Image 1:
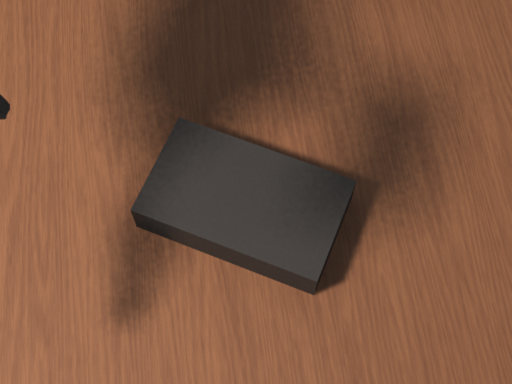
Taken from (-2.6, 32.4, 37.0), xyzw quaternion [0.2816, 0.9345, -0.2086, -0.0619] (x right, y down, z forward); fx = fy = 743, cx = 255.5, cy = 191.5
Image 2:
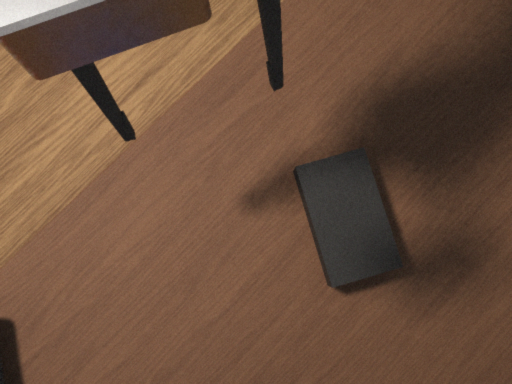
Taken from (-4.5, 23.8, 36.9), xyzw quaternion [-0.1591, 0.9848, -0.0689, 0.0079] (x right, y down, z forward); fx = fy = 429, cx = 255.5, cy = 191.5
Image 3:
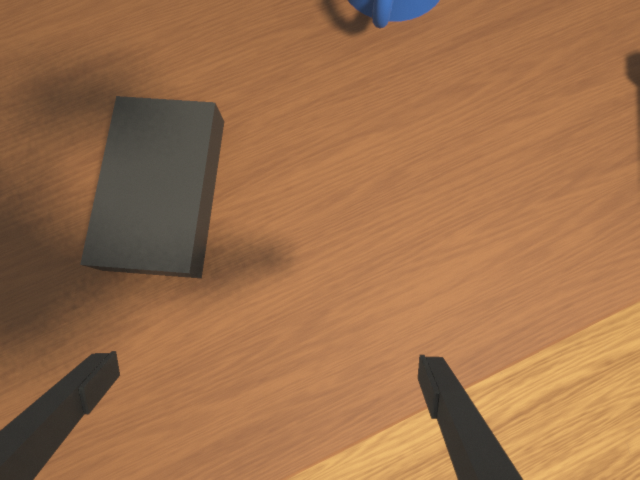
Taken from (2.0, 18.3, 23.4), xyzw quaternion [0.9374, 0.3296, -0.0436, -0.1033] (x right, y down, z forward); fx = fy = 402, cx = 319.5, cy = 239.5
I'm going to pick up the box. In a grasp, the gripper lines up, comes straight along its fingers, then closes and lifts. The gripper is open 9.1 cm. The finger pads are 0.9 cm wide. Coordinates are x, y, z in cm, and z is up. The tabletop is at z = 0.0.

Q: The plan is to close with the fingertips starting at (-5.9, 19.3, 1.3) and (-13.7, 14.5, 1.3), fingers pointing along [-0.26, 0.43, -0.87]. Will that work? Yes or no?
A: Yes
